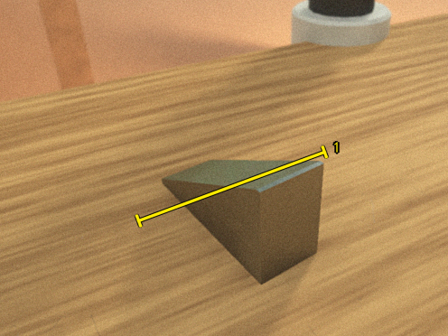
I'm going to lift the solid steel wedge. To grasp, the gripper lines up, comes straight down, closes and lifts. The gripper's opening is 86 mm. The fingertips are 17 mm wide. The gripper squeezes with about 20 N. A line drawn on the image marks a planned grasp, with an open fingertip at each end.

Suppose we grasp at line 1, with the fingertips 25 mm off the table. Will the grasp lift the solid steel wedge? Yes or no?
Yes
